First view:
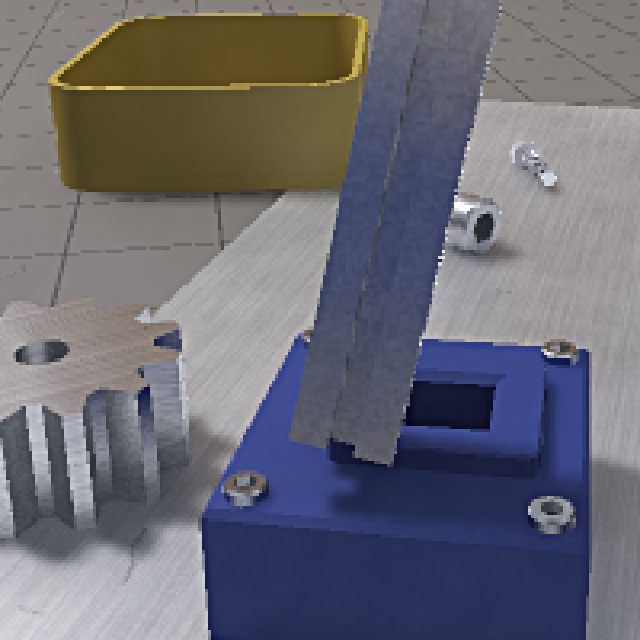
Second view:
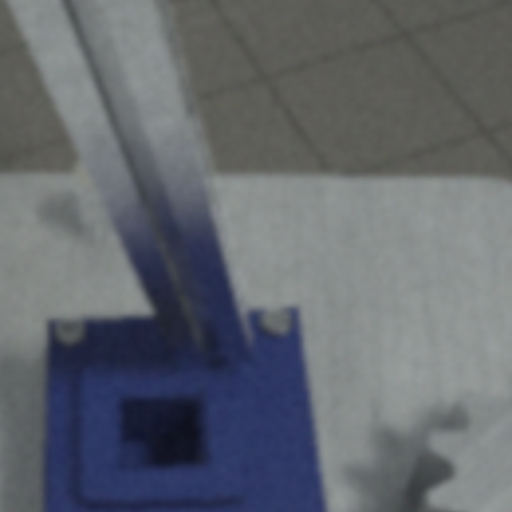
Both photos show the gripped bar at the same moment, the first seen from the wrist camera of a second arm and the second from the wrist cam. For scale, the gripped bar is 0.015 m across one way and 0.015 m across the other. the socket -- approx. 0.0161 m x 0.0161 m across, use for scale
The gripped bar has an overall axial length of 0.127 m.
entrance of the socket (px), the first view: [442, 397]
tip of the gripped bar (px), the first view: [347, 434]
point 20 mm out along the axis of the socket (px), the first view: [443, 284]
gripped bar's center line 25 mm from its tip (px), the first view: [383, 274]
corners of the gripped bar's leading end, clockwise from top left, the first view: [307, 405], [401, 429], [391, 465], [288, 439]
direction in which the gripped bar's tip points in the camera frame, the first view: [-0.21, 0.95, 0.23]
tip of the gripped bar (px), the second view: [213, 334]
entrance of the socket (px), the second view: [159, 427]
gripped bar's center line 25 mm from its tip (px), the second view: [193, 277]
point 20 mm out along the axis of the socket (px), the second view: [159, 371]
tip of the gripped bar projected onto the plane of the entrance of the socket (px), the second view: [212, 344]
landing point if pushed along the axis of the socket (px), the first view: [348, 455]

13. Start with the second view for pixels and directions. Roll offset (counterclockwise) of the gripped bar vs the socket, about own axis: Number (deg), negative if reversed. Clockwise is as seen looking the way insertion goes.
+1.6

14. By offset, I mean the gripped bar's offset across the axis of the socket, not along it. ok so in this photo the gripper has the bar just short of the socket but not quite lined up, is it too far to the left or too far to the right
too far to the right

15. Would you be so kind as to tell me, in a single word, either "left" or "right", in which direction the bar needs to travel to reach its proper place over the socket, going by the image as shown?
left

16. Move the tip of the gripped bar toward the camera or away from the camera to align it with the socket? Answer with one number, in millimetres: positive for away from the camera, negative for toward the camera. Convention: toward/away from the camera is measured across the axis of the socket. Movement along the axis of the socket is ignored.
-20.8

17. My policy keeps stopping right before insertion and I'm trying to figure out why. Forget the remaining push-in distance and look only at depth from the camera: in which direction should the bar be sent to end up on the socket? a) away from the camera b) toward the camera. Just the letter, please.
b

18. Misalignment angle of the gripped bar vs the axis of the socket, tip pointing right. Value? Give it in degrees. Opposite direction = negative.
+10.5

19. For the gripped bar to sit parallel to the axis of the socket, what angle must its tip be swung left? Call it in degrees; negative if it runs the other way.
+10.5

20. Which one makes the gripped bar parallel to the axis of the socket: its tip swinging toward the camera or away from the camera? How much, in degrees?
11.5° toward

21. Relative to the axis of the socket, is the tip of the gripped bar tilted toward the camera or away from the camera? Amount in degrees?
11.5° away
